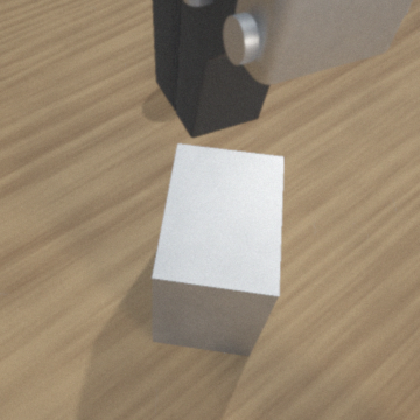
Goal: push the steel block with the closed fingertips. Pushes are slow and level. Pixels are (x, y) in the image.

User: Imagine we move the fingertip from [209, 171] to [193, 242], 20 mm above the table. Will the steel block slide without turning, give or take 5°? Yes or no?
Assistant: No
